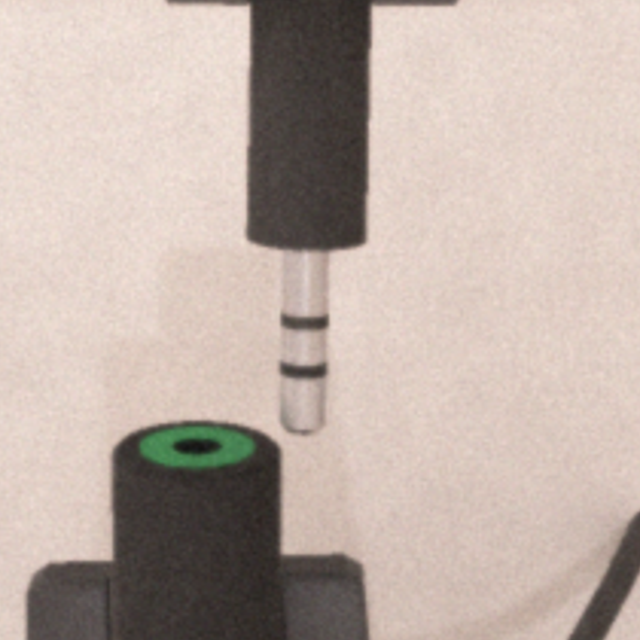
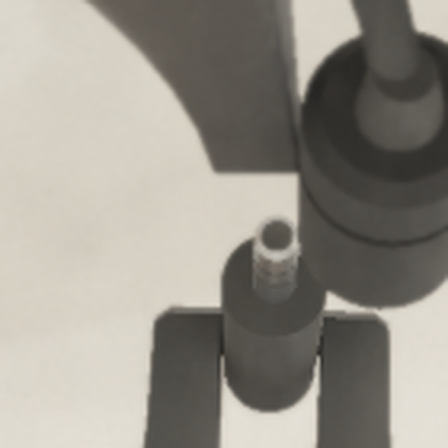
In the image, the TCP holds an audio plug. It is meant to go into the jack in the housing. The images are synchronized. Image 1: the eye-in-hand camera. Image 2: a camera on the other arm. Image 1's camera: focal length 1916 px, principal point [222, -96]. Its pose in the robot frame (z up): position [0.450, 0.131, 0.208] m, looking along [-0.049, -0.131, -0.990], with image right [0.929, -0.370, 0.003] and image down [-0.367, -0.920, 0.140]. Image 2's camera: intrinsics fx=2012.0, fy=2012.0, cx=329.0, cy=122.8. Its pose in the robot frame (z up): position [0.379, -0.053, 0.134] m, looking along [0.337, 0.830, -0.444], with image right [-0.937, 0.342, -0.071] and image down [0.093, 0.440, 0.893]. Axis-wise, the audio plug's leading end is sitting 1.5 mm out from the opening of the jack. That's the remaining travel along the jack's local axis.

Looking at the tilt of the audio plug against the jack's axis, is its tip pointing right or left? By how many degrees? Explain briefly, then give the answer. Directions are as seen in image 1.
Tip at [302, 430]
30 mm back along its center line: [310, 19]
If it were straight, that would be at [303, 21]
The difference has a component of 7.4 px right
At about 13.83 px/mm, that's 7.4 / 13.83 = 0.5 mm
Its rear end leans asin(0.5 / 30) = 1° that way, so its tip points left
So: Left, 1°
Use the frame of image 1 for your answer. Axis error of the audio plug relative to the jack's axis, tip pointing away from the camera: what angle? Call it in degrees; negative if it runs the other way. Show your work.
Tip at [302, 430]
30 mm back along its center line: [310, 19]
If it were straight, that would be at [303, 21]
The difference has a component of 2.0 px away from the camera
At about 1.72 px/mm, that's 2.0 / 1.72 = 1.2 mm
Its rear end leans asin(1.2 / 30) = 2° that way, so its tip points towards the camera
So: -2
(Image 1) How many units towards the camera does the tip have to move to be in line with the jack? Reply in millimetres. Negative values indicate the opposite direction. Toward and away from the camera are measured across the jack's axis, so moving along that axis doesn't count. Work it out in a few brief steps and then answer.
Image 1: tip at [302, 430], jack at [197, 446]
Image 2: tip at [277, 236], jack at [380, 230]
Let g be the gap along the axis, d the offset away from image 1's camera, and s the offset to the right in image 1
s ≈ 7.7 mm
In image 1 it looks 1.2 mm out along the axis: 0.94 g + 0.33 d - 0.01 s = 1.2
In image 2 it looks 1.6 mm out along the axis: 0.32 g - 0.94 d + 0.09 s = 1.6
Solving: g = 1.5 mm, d = -0.4 mm
So: -0.4
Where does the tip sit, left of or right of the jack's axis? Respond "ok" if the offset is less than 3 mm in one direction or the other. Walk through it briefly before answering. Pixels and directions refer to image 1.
Tip at [302, 430], jack at [197, 446]
Gap along the axis ≈ 1.5 mm
Pushed straight in, it lands at [302, 449]
Its miss has a component of 105.3 px right
Scale that way ≈ 13.66 px/mm
Offset = 105.3 / 13.66 = 7.7 mm
So: Right
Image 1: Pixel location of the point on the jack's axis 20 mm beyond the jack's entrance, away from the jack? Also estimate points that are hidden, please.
[197, 177]
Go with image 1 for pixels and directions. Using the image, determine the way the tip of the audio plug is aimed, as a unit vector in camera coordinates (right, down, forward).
[-0.02, 1.00, 0.02]
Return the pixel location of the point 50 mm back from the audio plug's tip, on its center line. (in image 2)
[268, 378]
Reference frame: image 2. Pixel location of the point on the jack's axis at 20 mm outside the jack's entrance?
[369, 306]
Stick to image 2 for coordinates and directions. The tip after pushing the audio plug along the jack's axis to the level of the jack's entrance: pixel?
[277, 229]
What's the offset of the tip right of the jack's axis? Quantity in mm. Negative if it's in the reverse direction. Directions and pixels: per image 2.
-7.7
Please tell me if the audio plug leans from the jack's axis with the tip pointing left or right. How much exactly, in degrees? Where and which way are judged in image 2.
Right, 1°
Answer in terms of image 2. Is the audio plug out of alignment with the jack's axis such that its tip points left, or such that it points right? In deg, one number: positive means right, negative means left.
1
